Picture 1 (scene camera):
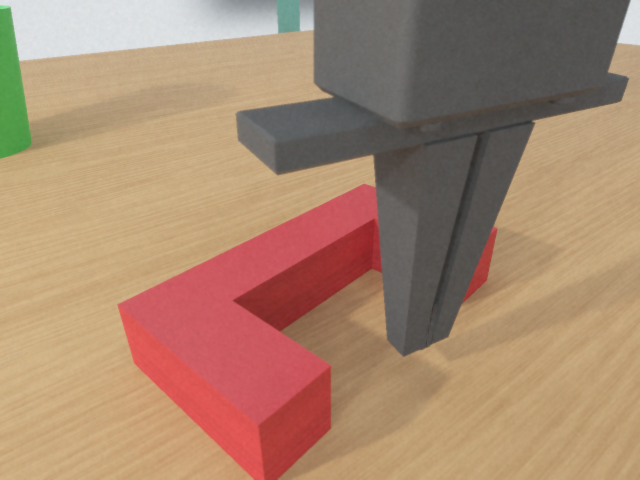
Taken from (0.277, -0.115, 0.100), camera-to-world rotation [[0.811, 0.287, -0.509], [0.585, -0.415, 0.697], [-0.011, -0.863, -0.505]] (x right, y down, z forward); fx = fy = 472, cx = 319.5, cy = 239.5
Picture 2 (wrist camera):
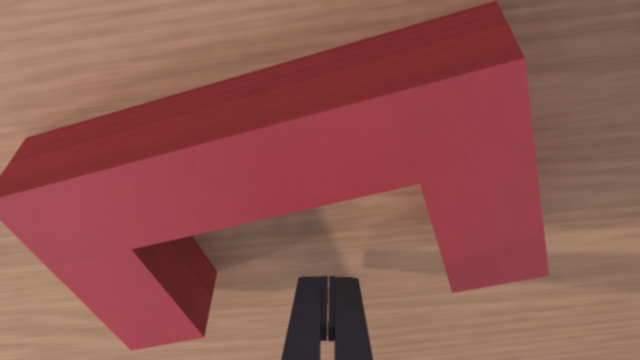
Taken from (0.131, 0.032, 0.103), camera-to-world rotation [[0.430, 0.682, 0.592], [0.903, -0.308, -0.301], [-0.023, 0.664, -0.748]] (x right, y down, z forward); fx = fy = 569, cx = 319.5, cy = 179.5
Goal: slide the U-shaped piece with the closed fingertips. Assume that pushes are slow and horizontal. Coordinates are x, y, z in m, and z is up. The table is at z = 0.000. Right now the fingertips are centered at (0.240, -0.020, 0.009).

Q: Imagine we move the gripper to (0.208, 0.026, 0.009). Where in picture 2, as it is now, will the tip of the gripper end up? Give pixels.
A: (464, 140)

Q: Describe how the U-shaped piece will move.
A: It slides, and turns counterclockwise by about 20° (seen from above).
